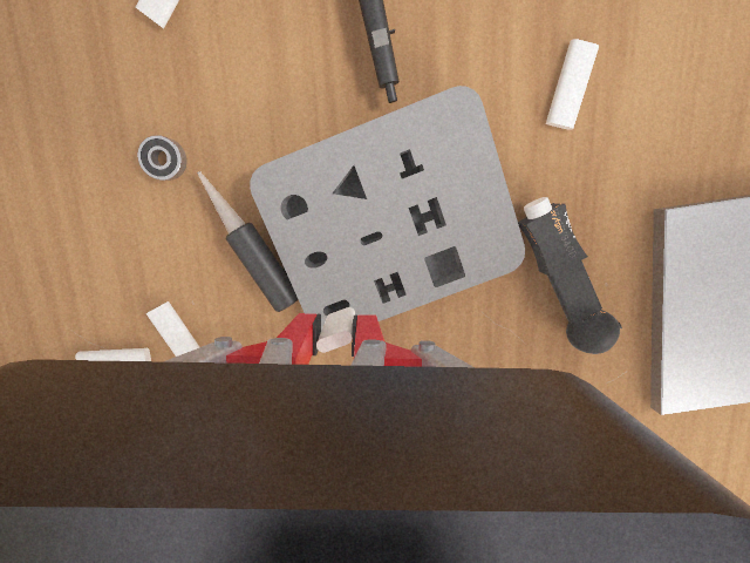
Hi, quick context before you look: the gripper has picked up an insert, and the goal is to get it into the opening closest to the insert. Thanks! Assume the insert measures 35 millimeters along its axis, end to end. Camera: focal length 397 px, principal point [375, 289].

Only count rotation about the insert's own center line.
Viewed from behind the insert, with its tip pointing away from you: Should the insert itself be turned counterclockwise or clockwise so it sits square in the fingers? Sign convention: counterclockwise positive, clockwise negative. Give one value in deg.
-21.7

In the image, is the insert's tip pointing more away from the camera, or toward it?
Away

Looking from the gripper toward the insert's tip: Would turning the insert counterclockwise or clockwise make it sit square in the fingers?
Clockwise

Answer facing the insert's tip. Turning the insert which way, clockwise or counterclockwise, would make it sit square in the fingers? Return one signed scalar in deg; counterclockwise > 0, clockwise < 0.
21.7
